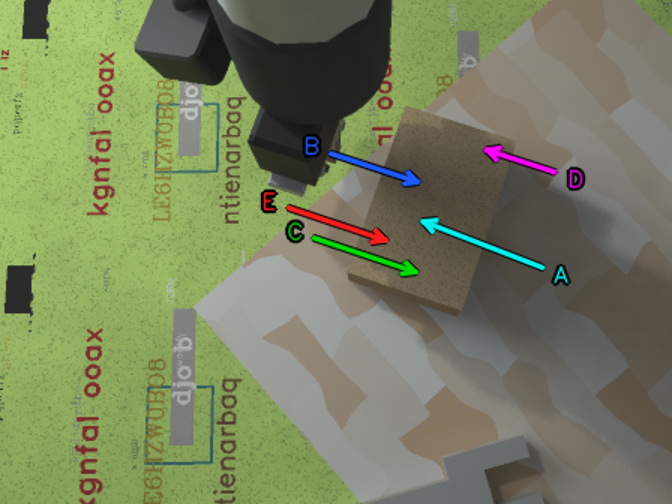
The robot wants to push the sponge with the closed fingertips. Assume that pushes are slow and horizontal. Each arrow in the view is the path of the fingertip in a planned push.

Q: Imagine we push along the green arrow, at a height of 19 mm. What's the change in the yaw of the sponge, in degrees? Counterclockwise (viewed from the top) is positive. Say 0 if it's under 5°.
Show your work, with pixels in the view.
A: The push goes from (313, 238) to (415, 271).
In the view, it goes mostly right.
The center of mass is at (431, 212).
The push's line passes below the center of mass.
Pushing right, below the center of mass, turns it counterclockwise.
Answer: 28
